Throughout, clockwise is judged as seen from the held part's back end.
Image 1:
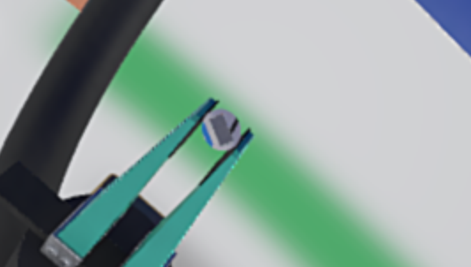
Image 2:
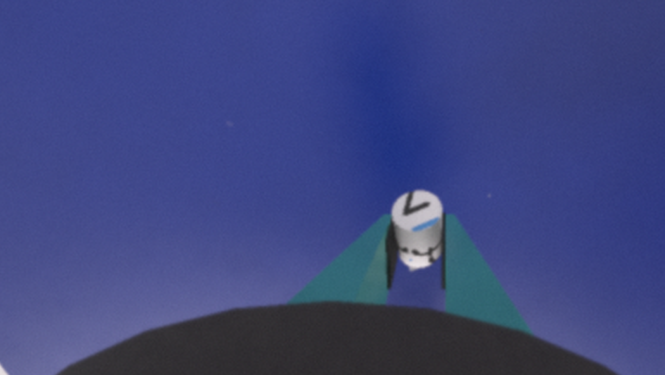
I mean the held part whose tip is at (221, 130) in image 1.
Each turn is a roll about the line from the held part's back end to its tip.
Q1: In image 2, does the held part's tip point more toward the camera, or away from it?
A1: away
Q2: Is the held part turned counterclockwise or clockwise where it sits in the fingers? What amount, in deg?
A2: counterclockwise, 26°
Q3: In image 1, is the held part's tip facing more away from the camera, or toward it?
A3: toward
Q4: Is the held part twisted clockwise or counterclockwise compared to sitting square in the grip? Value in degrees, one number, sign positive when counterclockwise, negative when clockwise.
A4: 26
